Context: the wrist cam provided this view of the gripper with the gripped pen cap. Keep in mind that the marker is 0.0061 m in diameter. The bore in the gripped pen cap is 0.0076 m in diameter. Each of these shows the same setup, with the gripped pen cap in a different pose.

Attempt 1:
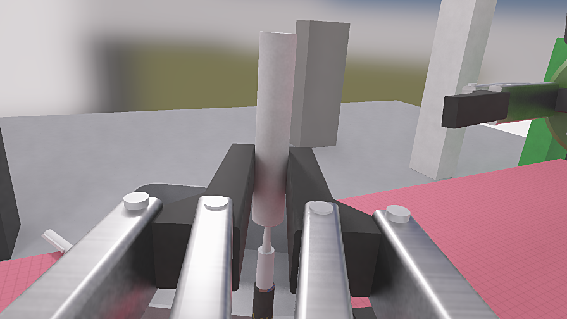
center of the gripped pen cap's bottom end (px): [267, 219]
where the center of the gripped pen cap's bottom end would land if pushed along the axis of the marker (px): [267, 225]

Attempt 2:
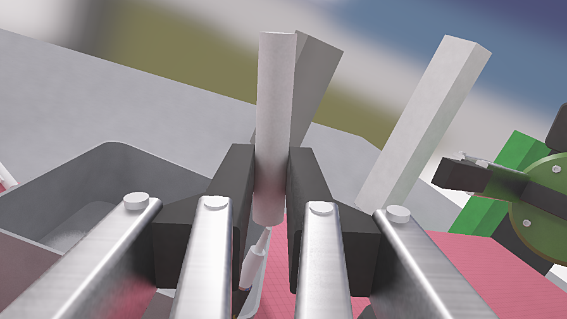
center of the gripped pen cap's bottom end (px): [268, 218]
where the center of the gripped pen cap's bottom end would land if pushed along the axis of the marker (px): [263, 227]

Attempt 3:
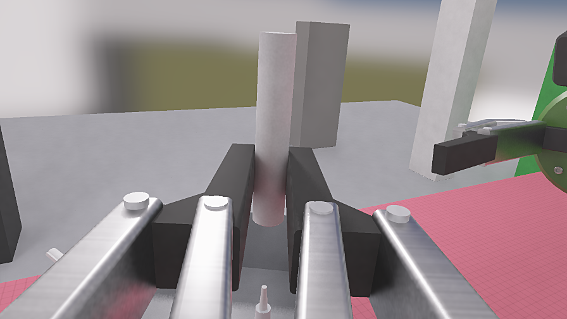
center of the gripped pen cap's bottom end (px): [268, 218]
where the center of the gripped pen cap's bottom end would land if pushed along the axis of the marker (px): [264, 286]

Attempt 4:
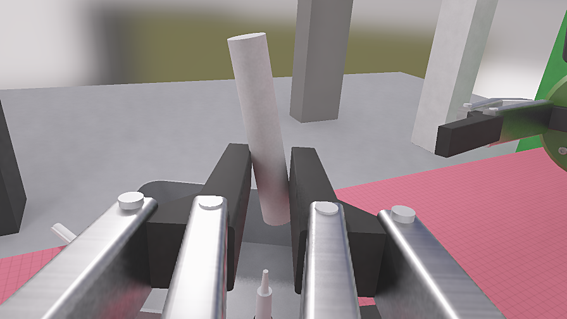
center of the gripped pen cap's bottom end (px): [278, 217]
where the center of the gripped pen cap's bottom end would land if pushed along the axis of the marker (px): [275, 271]

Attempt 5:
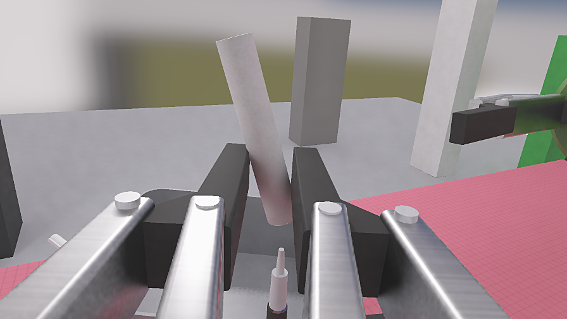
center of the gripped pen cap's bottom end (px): [283, 217]
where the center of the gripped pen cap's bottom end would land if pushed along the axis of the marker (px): [280, 247]

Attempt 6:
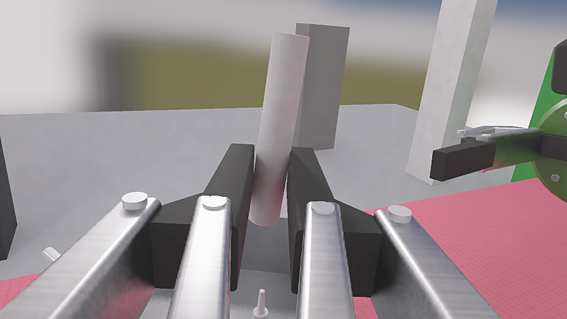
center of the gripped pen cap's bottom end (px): [263, 218]
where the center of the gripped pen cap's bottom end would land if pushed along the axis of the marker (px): [258, 290]

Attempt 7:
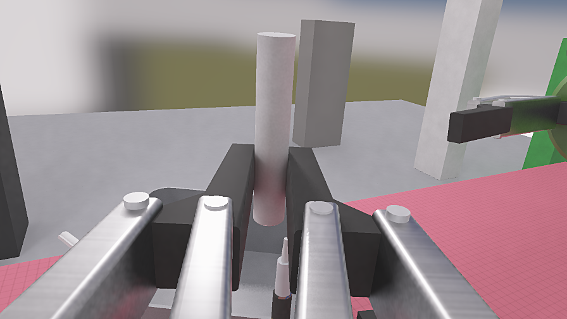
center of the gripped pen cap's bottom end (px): [268, 217]
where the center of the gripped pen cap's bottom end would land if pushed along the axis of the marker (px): [267, 247]

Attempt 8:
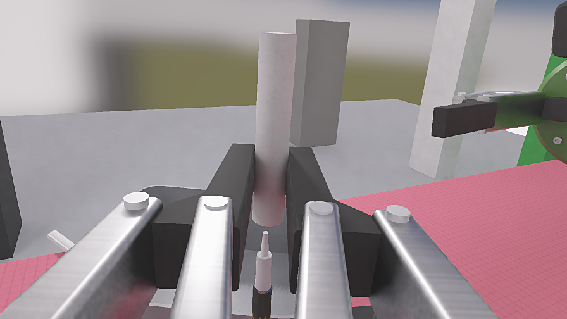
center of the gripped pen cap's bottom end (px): [268, 218]
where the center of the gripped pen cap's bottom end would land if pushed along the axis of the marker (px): [266, 244]
